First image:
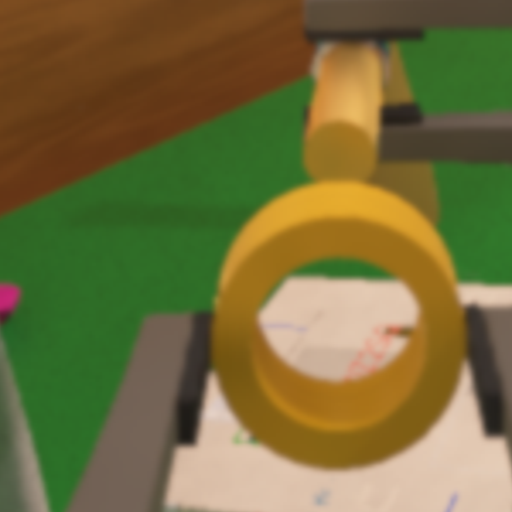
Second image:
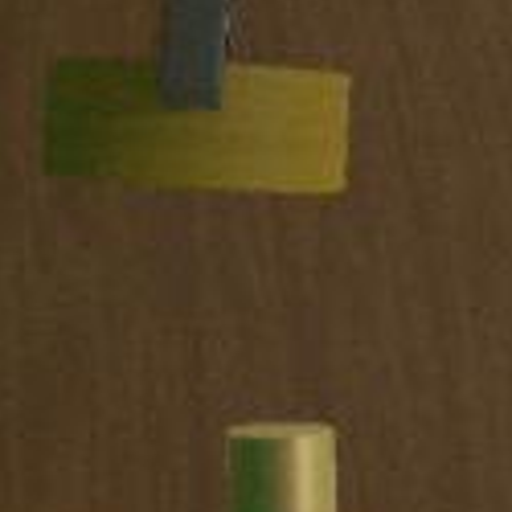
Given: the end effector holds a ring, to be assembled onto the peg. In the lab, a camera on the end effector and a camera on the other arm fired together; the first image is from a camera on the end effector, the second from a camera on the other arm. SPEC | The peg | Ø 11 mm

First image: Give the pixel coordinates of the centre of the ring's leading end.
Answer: (338, 299)
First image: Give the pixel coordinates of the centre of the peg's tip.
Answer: (339, 155)
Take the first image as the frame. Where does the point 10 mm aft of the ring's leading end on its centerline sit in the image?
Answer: (338, 337)
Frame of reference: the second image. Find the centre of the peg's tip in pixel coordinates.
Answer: (279, 430)
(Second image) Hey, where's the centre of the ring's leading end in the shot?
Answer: (192, 181)
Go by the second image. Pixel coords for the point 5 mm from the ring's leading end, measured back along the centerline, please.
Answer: (195, 133)
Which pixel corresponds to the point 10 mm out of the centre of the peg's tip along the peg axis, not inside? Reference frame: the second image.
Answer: (277, 330)
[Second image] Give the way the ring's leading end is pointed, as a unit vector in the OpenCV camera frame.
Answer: [-0.06, 1.00, -0.05]
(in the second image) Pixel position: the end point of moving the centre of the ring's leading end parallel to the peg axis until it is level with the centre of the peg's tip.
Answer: (196, 433)
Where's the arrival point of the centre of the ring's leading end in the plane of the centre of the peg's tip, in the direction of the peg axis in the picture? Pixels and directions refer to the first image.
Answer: (347, 209)
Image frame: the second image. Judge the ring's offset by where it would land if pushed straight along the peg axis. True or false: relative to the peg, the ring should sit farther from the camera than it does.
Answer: True
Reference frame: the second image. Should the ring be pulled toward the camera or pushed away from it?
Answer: pushed
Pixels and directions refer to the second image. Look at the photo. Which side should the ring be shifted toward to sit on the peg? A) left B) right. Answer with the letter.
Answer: B
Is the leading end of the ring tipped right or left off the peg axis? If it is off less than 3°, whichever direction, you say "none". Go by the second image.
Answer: left
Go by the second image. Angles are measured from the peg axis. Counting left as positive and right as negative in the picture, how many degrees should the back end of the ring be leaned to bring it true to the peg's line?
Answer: 4°
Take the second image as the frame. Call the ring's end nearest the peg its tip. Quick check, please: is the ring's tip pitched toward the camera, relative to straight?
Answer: No
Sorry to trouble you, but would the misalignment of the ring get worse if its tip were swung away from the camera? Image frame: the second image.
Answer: Yes
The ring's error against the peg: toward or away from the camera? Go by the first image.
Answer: Away
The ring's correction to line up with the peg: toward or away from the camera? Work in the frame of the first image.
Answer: Toward
